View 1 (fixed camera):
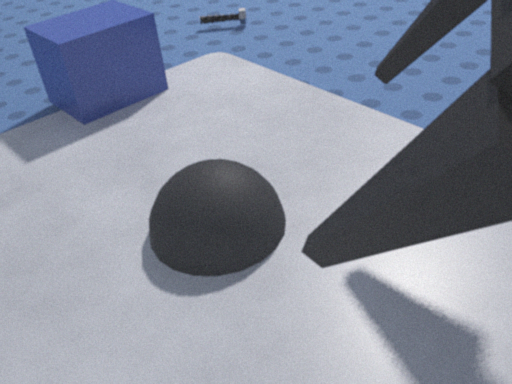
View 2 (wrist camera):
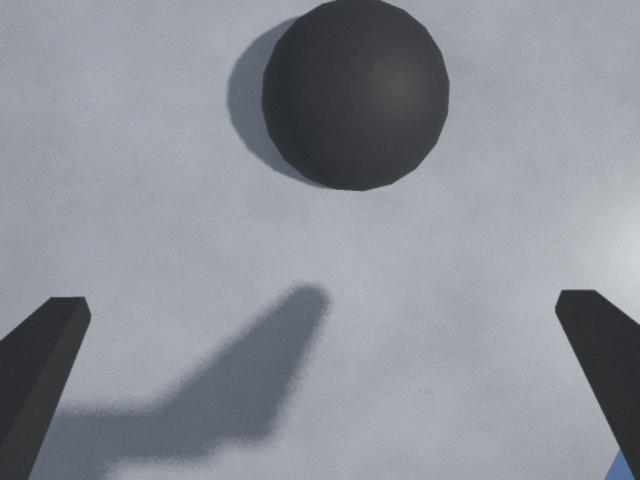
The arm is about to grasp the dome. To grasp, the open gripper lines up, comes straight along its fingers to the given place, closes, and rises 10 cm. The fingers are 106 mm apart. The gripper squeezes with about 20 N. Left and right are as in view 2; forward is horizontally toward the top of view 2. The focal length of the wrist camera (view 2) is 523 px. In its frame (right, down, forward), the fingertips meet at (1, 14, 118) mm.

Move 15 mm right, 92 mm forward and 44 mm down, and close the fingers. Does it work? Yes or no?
No

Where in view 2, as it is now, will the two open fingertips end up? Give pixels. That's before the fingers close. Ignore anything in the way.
(201, 1) and (534, 1)
